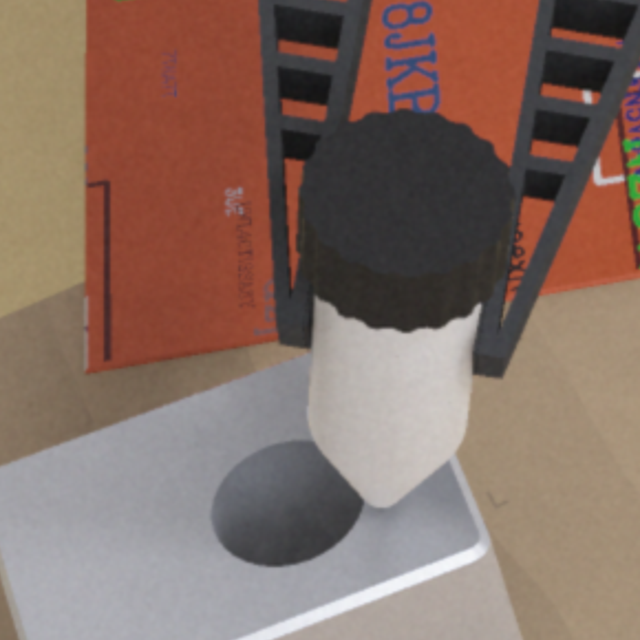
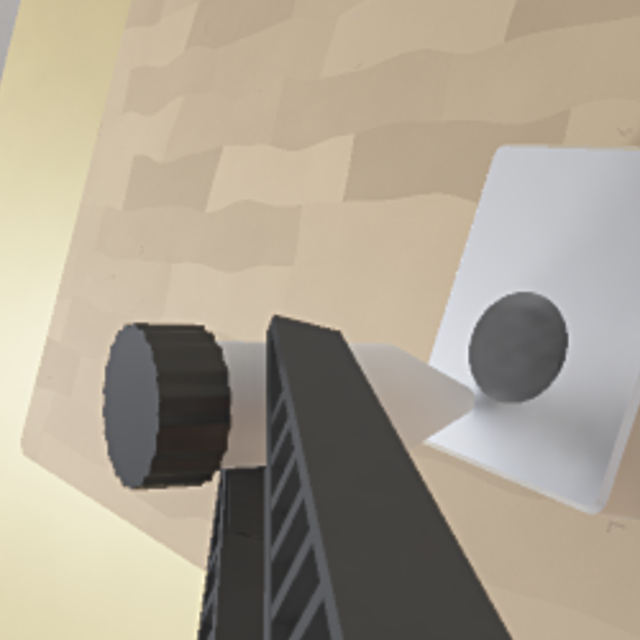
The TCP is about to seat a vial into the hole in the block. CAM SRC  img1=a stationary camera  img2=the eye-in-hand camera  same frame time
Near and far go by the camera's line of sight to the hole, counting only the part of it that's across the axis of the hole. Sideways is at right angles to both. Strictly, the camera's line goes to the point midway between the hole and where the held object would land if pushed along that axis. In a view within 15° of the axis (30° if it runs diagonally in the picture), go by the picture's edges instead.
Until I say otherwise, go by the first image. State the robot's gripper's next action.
Swing the vial's rear end 13° left and 7° farther from the camera, pivoting on its tip. Move the vial 13.8 mm left and 6.3 mm farther from the camera. Then push it straight in.
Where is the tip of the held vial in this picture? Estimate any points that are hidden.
(381, 491)
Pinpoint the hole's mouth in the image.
(288, 502)
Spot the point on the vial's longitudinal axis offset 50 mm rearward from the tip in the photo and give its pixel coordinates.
(397, 303)
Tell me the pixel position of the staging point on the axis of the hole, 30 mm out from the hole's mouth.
(242, 387)
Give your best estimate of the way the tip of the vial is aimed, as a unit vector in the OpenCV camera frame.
[-0.21, 0.60, 0.77]
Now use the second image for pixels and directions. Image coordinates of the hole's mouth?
(515, 347)
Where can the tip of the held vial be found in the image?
(465, 399)
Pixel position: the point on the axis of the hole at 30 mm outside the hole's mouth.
(421, 315)
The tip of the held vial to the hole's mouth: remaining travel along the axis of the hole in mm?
2.3 mm
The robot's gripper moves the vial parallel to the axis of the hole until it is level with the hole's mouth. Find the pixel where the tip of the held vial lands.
(472, 401)
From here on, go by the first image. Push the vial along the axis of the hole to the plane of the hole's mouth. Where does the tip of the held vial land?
(384, 500)
